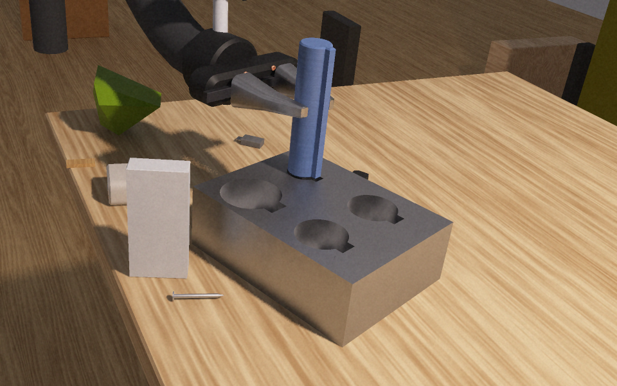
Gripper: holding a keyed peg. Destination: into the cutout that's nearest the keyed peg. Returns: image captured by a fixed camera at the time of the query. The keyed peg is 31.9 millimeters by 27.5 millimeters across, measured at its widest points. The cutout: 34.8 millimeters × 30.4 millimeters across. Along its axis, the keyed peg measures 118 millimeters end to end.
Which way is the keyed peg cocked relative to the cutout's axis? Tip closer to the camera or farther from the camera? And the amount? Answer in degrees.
0°
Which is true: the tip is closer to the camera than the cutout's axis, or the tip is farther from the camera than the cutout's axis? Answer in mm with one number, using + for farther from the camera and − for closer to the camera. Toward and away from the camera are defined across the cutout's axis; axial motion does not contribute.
-1
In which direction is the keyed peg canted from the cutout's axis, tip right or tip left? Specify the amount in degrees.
0°
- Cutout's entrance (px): (303, 171)
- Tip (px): (302, 170)
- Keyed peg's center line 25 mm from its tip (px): (305, 145)
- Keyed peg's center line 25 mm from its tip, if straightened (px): (305, 145)
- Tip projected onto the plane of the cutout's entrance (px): (302, 171)
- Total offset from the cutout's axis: 1 mm
